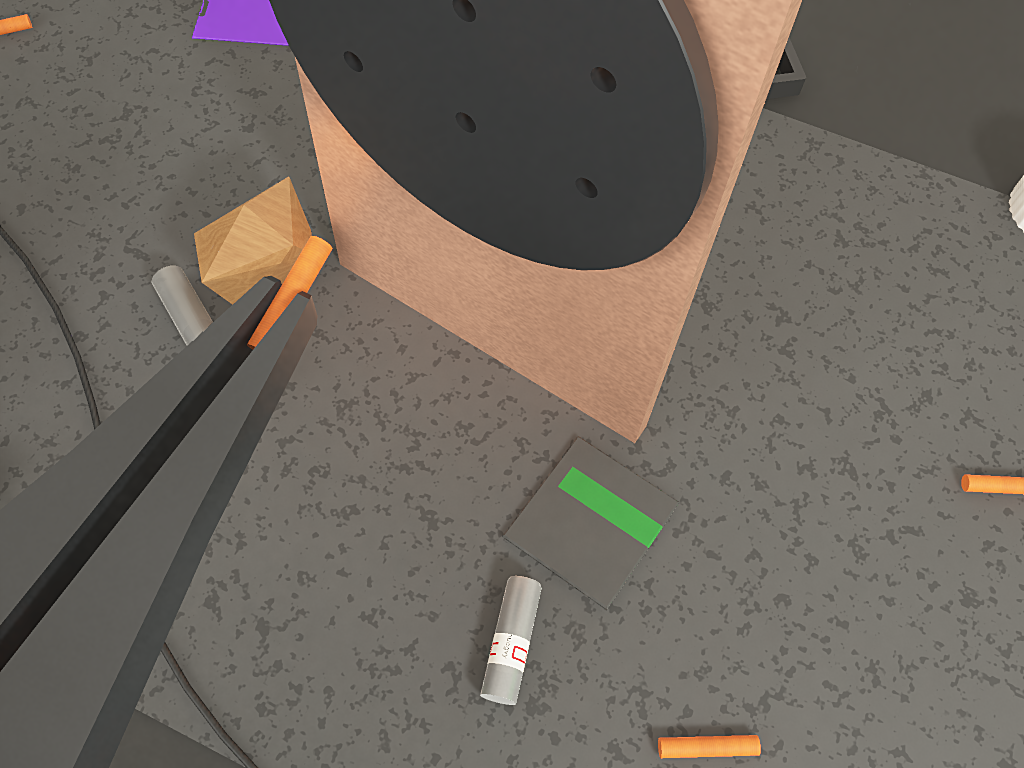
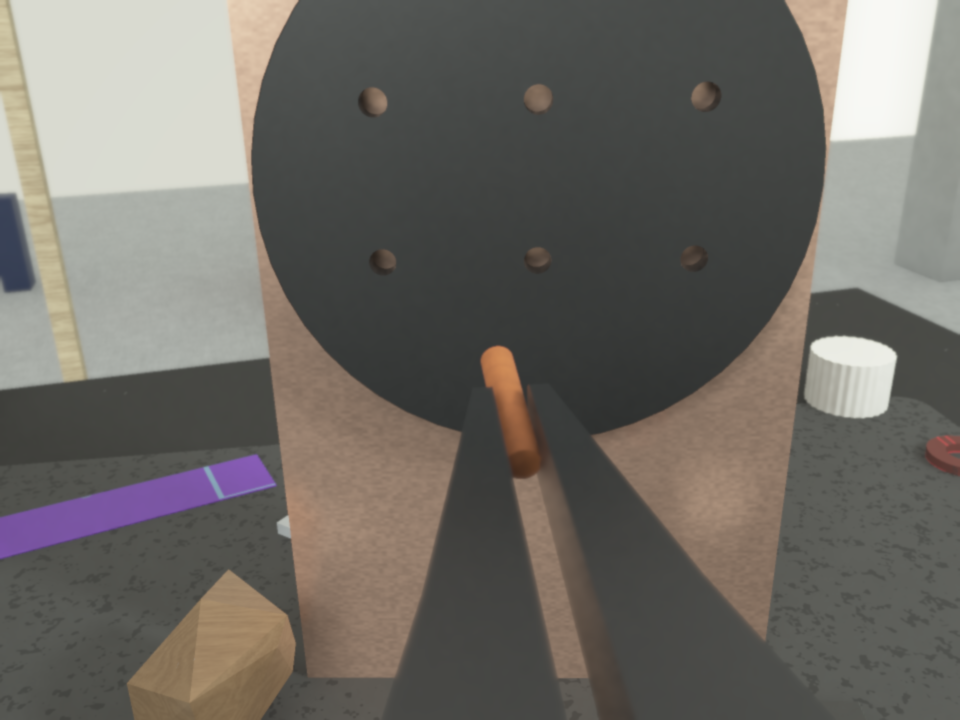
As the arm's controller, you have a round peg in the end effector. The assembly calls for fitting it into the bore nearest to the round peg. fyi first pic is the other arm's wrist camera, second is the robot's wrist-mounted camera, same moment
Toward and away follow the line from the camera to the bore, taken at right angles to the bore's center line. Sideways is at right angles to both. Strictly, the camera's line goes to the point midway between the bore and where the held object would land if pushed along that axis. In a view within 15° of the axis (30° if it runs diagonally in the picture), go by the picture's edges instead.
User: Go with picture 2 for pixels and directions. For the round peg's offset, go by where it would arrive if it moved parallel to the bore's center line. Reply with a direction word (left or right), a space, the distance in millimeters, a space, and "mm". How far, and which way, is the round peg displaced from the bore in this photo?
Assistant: left 9.0 mm
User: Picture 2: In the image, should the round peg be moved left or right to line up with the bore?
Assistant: Right
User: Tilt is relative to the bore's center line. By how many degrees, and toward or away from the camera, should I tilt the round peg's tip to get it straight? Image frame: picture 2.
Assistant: 11 degrees, away from the camera.
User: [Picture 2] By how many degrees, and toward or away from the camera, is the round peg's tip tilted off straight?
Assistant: 11 degrees, toward the camera.
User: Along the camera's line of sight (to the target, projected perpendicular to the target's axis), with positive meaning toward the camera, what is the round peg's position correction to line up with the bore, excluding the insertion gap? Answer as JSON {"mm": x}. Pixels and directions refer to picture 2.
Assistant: {"mm": 4.3}
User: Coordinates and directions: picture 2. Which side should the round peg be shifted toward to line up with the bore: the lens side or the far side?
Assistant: the lens side
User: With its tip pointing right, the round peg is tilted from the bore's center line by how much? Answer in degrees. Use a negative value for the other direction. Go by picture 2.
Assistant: -8
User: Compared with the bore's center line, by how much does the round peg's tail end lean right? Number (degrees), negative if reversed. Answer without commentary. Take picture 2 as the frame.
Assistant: 8
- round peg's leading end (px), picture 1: x=321, y=242
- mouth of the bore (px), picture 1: x=465, y=122
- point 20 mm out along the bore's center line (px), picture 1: x=416, y=175
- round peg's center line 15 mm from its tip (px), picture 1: x=289, y=297
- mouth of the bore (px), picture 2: x=537, y=260
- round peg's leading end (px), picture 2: x=496, y=360
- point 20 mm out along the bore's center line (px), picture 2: x=541, y=289
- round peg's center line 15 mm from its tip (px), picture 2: x=509, y=409
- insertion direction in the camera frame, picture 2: [0.02, -0.39, 0.92]
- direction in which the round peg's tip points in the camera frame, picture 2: [-0.12, -0.54, 0.83]
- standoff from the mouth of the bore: 45.5 mm
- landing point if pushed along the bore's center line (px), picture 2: x=498, y=281
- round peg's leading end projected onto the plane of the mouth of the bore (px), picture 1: x=437, y=120
